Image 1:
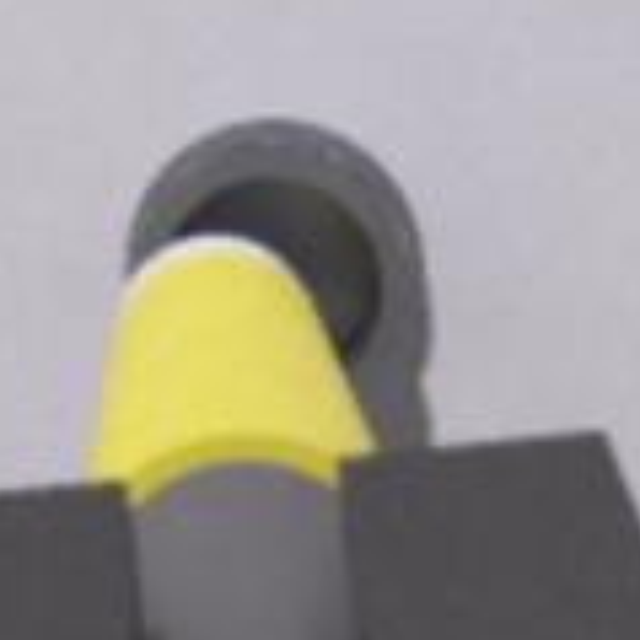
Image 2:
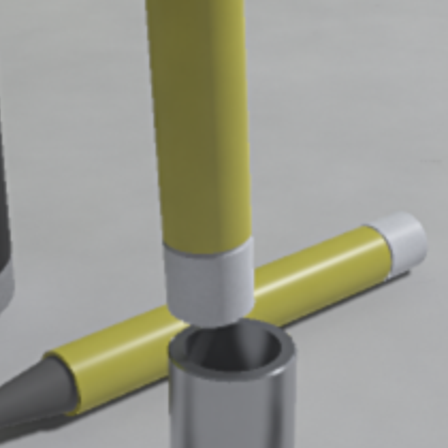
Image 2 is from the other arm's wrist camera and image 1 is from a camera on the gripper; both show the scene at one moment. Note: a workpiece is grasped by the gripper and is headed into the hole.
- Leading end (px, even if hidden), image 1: (215, 337)
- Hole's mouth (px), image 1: (271, 289)
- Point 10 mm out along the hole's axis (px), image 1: (270, 296)
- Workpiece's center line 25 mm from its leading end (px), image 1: (220, 375)
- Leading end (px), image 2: (210, 307)
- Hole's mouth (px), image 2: (232, 346)
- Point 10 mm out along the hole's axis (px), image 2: (232, 296)
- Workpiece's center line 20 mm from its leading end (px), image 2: (205, 204)
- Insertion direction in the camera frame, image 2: [0.02, 0.87, 0.49]
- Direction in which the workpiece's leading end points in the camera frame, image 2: [0.06, 0.85, 0.52]
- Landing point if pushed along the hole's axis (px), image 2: (211, 336)
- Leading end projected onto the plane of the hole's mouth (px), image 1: (217, 332)
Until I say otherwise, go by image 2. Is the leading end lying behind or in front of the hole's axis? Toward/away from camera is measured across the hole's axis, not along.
Behind
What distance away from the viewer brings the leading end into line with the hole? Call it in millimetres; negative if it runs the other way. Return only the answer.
-3.9
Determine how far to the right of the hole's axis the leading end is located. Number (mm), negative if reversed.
-3.7
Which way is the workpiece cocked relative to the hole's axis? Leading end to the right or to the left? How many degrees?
Right, 2 degrees
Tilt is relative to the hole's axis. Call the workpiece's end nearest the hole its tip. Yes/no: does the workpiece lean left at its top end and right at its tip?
yes
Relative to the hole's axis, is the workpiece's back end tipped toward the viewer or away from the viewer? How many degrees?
Toward, 2 degrees
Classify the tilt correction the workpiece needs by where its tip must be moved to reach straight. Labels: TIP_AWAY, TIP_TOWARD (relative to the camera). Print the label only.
TIP_TOWARD
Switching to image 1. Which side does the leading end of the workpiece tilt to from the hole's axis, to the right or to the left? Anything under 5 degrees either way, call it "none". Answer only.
none
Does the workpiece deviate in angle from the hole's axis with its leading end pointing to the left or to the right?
Left
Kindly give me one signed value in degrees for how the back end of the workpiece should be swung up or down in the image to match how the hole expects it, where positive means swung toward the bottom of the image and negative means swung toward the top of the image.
-2°
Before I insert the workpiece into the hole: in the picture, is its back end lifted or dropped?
Dropped
